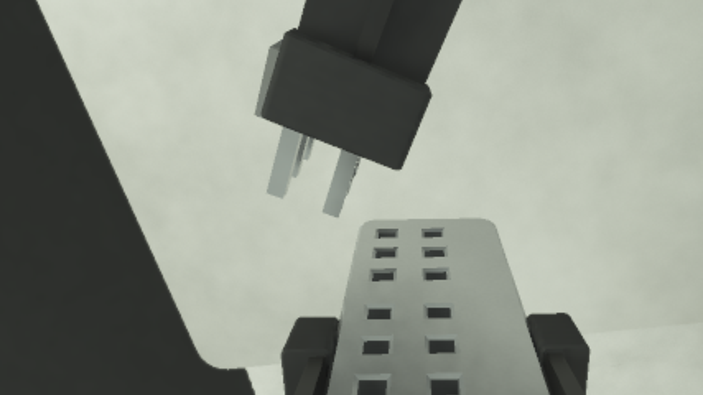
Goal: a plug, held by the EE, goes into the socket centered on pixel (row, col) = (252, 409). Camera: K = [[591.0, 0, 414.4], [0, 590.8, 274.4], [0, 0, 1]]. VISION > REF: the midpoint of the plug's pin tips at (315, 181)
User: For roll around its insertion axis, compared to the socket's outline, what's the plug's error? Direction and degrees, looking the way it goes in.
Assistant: Clockwise 3°
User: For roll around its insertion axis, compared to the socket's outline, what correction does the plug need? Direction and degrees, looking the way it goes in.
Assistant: Counterclockwise 3°
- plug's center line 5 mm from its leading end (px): (321, 162)
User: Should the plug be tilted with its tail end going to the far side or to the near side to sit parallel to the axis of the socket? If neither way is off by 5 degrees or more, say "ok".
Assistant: far side
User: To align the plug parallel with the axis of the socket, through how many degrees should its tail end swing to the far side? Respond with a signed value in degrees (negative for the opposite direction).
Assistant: +7
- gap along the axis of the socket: 18.2 mm
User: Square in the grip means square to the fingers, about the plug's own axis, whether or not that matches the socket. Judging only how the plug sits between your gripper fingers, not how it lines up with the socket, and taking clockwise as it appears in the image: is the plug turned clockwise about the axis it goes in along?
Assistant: Yes
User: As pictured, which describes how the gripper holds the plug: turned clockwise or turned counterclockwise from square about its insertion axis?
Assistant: It's held turned clockwise from square.
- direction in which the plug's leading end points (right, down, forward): [-0.34, 0.80, 0.49]
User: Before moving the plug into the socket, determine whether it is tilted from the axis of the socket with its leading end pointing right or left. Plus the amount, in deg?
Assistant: 20 degrees left
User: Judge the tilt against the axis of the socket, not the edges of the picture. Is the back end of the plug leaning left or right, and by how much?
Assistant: Right, 20°
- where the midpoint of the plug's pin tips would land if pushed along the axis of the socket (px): (322, 254)
